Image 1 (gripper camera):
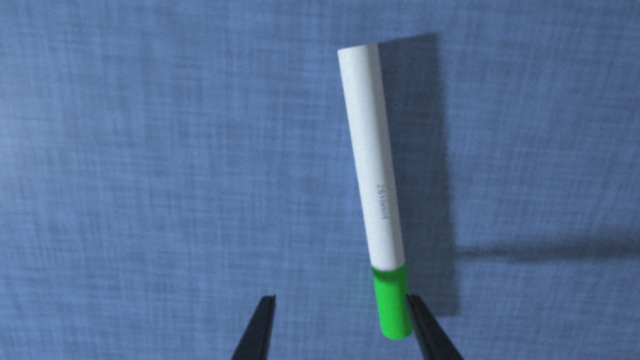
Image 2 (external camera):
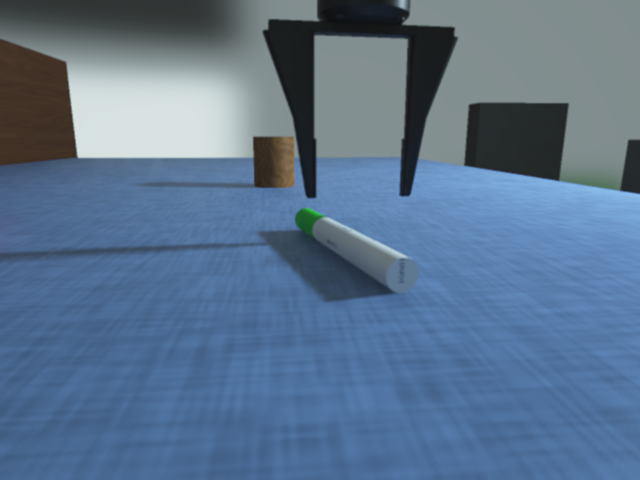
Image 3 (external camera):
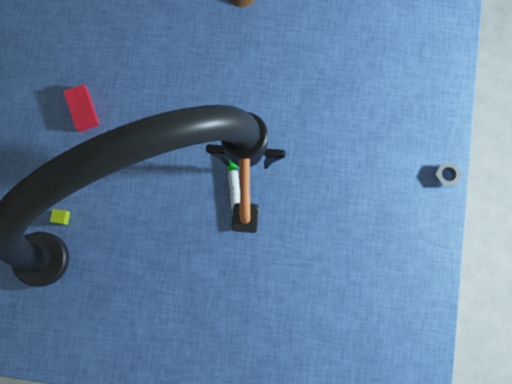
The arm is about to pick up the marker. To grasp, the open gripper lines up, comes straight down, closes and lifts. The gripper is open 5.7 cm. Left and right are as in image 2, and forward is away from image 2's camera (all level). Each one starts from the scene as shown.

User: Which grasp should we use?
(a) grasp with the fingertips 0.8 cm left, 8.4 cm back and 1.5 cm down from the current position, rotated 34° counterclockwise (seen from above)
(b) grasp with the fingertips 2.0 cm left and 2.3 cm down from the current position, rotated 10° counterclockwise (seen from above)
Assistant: (b)

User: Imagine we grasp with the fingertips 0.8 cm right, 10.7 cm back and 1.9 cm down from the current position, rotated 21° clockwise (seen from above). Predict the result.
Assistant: A finger catches its edge, and pushes it aside.

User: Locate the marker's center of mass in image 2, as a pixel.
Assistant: (341, 239)

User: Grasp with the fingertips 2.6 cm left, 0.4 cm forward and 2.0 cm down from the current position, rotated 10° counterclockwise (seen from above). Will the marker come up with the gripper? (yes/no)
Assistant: yes

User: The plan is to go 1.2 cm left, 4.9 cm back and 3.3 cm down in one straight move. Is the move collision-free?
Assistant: No.
